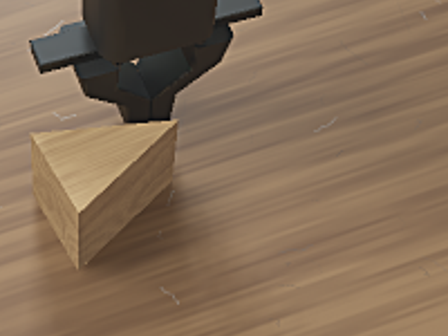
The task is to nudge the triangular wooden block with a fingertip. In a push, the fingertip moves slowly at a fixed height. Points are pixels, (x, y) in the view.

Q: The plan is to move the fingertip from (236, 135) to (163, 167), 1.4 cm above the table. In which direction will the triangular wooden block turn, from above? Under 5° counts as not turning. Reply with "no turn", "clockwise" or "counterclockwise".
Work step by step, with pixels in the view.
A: In the view, it goes mostly left.
The center of mass is at (95, 185). Projected to the push's height, it's at (95, 196).
The push's line passes through the center of mass.
Pushing left, through the center of mass, slides it with almost no turn.
Answer: no turn
